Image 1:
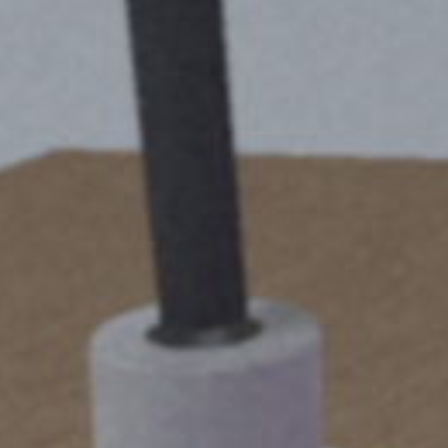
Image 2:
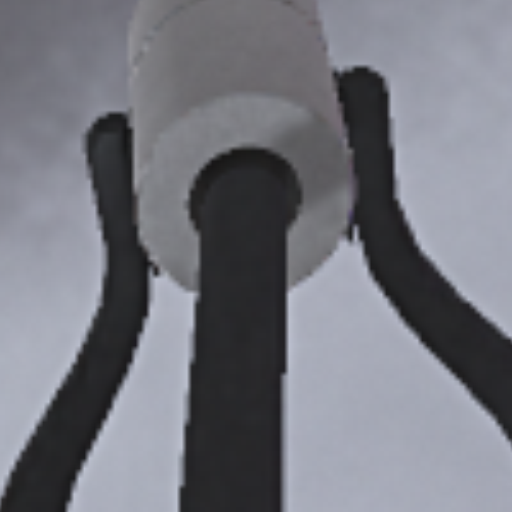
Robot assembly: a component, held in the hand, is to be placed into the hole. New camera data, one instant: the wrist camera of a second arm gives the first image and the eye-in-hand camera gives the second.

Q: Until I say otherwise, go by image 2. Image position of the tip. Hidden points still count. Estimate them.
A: (245, 207)

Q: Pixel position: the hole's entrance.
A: (244, 201)

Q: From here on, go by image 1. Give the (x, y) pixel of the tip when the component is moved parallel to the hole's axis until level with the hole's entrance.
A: (204, 331)

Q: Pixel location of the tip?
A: (203, 318)

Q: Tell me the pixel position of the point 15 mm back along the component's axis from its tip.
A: (189, 161)

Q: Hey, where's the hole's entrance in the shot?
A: (203, 331)

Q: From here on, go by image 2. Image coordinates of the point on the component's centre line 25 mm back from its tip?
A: (240, 310)

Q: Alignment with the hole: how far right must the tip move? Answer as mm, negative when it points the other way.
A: 0

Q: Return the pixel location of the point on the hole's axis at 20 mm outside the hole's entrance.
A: (254, 281)

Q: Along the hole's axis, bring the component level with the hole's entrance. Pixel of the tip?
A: (245, 202)

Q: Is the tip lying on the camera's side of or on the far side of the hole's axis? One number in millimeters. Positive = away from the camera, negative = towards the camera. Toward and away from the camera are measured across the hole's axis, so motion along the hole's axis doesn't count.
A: 0
